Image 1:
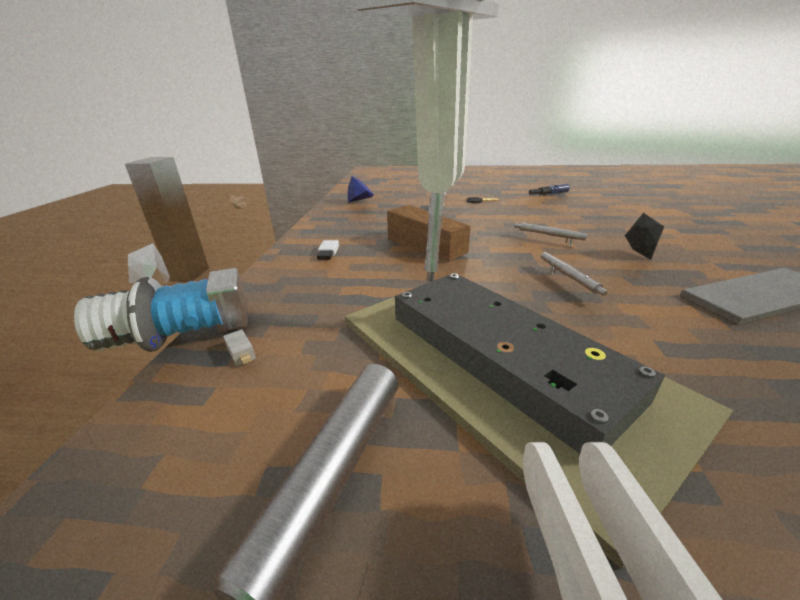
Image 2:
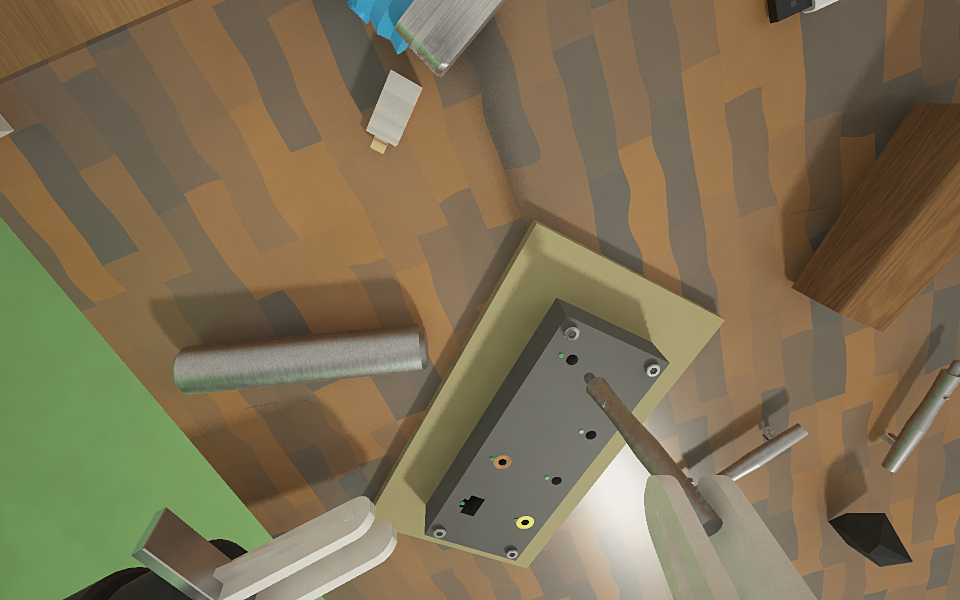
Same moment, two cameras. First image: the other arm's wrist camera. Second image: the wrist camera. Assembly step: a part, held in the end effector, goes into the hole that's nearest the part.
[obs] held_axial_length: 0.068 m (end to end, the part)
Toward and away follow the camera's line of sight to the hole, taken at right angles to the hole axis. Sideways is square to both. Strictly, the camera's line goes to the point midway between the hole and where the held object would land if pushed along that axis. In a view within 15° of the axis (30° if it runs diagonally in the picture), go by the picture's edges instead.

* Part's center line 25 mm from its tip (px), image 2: (622, 418)

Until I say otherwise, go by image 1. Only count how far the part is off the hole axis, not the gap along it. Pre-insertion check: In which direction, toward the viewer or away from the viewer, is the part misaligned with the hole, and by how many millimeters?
Away from the viewer, 3 mm
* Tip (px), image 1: (430, 280)

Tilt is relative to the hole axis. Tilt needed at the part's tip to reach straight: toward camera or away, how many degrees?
Away, 9°

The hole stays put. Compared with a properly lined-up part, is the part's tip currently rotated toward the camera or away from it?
The tip is rotated 9° toward the camera.

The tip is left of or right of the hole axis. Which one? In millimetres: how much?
Right, 1 mm
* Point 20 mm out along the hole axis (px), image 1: (427, 270)
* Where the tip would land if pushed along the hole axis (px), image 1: (429, 297)
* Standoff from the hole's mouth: 12 mm
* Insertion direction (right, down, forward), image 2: [-0.08, -0.41, 0.91]
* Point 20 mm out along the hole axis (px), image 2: (586, 389)
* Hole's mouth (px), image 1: (427, 299)

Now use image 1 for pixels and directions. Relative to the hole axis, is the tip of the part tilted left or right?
Left

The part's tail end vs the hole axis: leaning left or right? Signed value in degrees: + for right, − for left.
+3
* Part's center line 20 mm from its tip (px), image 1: (432, 247)
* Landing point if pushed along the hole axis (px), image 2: (579, 360)
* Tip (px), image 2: (588, 376)
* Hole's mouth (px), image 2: (572, 360)

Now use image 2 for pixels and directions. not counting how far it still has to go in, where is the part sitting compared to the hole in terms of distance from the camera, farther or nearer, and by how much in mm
farther, 2 mm

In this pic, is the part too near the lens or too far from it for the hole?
Too far
